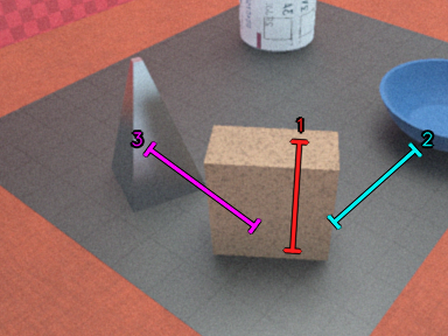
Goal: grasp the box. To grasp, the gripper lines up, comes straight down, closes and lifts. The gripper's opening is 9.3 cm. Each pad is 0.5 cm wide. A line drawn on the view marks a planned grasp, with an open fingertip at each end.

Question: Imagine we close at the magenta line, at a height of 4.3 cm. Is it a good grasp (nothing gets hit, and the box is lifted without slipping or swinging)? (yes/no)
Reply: no
